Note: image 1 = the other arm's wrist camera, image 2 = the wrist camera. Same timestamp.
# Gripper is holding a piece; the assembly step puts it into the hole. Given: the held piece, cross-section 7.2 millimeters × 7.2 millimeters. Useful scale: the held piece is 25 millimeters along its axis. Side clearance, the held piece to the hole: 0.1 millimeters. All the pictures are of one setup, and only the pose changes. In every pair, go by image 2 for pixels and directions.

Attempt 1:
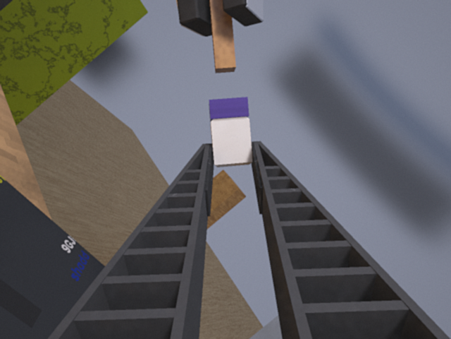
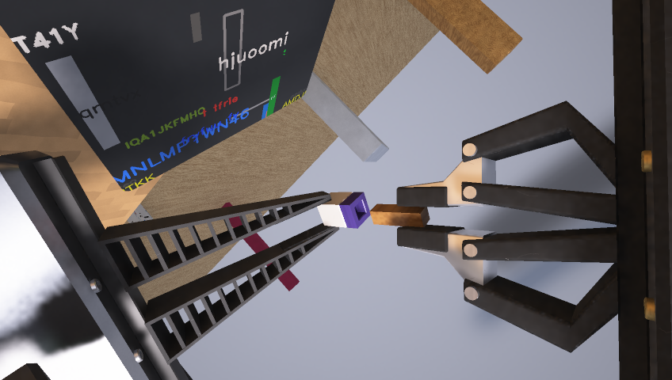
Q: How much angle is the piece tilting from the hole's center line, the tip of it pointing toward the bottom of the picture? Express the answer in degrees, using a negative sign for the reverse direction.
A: 0
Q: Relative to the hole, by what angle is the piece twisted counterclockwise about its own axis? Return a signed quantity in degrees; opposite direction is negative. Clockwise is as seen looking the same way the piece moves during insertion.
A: 0
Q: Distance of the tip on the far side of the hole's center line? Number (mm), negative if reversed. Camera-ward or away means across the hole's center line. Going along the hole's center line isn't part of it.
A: -2.5
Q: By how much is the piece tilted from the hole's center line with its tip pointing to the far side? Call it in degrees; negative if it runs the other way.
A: 0
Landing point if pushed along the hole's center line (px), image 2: (357, 213)

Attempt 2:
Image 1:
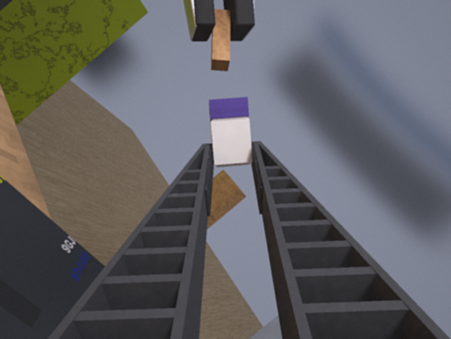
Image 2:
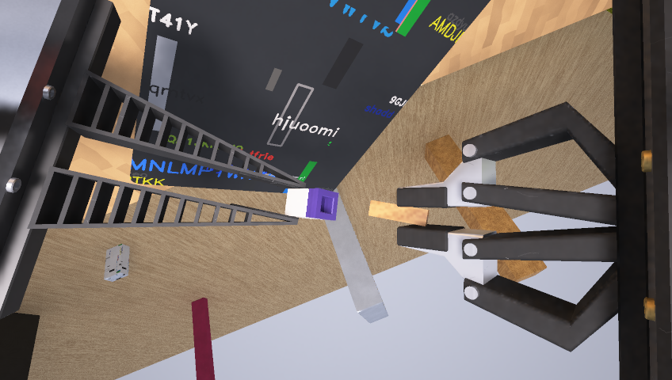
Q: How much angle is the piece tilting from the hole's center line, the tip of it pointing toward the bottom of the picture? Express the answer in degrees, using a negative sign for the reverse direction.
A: -8
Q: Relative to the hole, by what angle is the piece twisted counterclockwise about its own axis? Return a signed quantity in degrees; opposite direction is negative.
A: 4
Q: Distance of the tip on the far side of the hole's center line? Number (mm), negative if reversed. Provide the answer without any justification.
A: 12.9
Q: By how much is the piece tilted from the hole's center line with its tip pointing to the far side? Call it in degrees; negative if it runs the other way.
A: -21
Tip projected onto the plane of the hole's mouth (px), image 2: (345, 206)

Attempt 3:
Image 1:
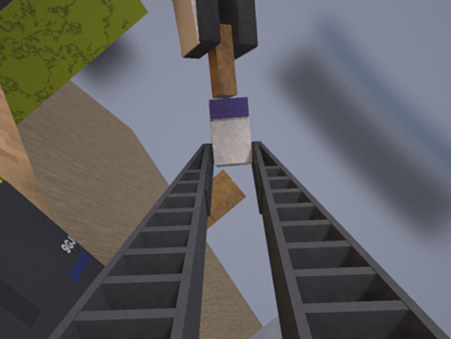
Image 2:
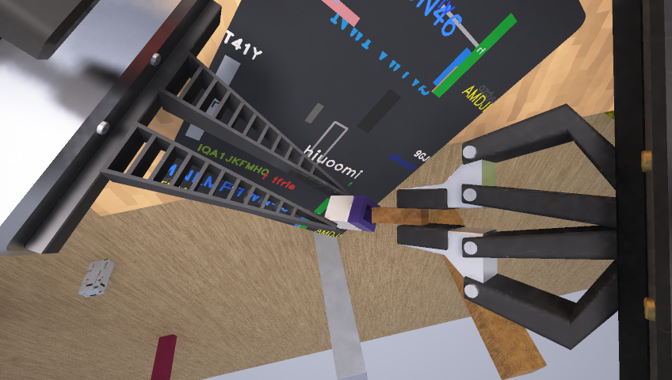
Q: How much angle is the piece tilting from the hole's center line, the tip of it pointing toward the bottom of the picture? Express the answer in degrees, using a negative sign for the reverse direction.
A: 1
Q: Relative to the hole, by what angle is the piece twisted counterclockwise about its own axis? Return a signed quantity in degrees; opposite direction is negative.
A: 24
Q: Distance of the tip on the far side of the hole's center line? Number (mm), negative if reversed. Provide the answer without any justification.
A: 2.2
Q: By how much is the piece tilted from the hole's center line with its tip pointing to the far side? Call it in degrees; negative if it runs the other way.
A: 0
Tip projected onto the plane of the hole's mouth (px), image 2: (372, 214)
